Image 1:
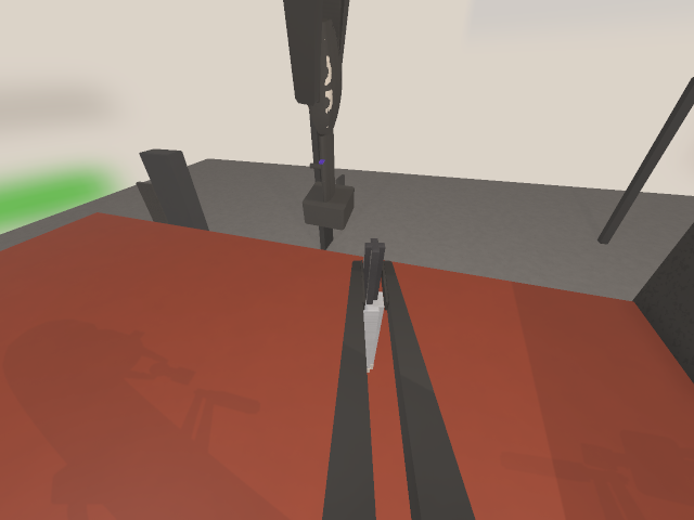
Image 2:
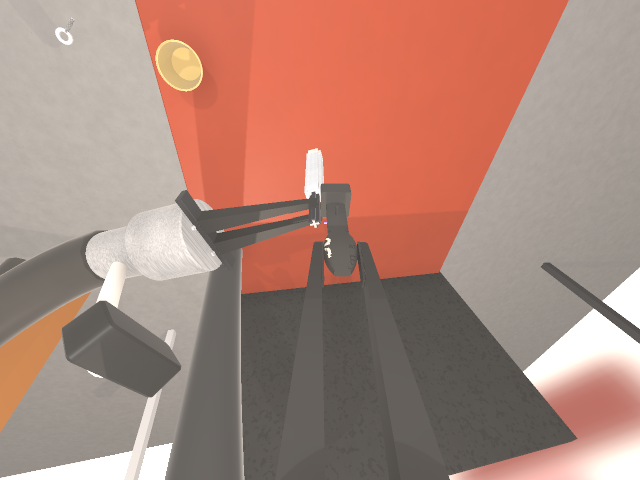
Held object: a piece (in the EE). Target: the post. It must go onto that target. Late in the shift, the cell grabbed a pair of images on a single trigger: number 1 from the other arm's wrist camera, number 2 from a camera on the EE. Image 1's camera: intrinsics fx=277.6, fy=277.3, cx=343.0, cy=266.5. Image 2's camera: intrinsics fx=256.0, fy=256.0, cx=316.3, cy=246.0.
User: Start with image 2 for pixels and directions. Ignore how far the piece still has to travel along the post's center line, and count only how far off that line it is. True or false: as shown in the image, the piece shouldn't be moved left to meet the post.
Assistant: False

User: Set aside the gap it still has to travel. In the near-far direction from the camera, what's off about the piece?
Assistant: It's too near the camera.

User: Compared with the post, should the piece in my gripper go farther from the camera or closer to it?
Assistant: It should go farther from the camera.

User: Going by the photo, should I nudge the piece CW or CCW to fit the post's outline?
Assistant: Nudge it 16° CCW.
